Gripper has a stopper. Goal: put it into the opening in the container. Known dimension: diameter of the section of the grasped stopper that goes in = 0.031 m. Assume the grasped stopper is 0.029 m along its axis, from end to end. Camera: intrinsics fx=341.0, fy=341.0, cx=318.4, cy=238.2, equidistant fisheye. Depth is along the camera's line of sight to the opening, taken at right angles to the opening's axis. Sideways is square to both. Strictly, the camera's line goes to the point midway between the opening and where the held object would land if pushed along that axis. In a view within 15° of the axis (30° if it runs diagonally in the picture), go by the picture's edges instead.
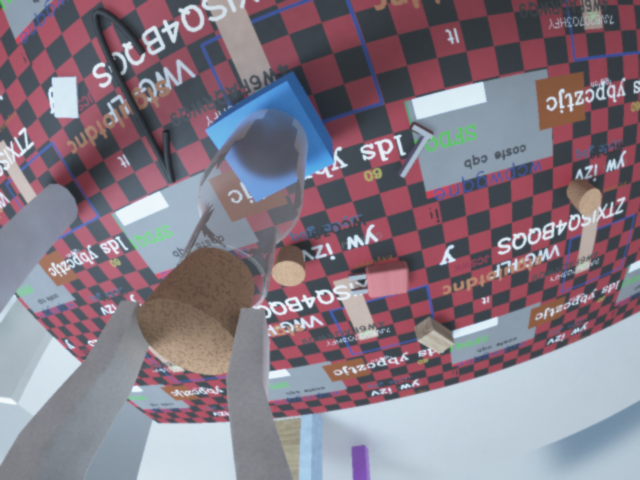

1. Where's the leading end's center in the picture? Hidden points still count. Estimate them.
x=218, y=278
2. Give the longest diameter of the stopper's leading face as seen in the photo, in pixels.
76
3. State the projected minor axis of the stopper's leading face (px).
53
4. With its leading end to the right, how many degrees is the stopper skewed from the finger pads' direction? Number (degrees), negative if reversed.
6.3
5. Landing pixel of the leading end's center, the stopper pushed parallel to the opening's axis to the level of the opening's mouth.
x=219, y=275
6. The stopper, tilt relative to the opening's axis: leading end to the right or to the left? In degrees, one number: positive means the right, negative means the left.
7.1
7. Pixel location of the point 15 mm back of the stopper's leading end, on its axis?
x=202, y=308
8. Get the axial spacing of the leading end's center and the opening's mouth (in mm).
1.8
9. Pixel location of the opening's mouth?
x=221, y=282
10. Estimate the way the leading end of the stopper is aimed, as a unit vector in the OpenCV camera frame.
[0.11, -0.53, 0.84]
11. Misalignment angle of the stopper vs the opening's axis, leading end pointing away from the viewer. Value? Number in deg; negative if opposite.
0.3
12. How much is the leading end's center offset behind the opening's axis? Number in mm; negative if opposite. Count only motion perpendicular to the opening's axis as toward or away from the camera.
-3.0
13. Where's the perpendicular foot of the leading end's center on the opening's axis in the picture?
x=220, y=285
